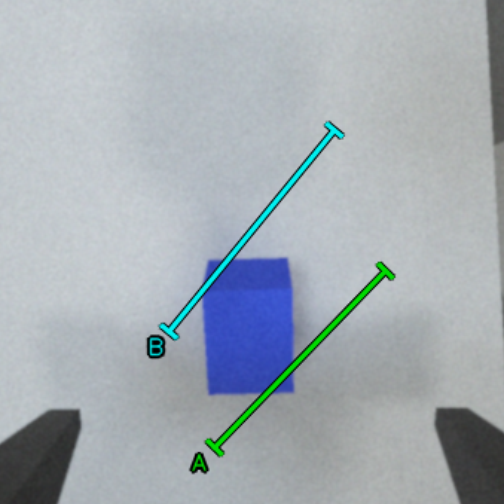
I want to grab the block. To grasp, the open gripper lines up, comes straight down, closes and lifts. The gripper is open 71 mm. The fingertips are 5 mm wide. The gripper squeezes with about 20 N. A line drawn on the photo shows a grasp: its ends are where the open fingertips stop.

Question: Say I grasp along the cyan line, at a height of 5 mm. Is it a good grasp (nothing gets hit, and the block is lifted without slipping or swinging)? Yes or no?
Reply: No
